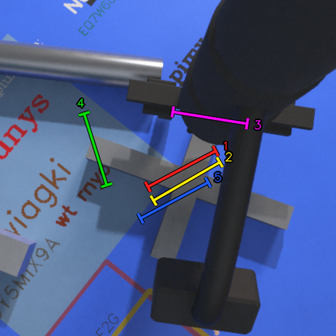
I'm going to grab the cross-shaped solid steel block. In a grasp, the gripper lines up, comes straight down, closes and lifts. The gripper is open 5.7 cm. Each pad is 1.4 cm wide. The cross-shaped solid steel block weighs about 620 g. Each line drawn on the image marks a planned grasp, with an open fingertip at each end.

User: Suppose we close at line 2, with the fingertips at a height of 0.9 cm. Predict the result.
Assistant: It's held firmly, and lifts cleanly.
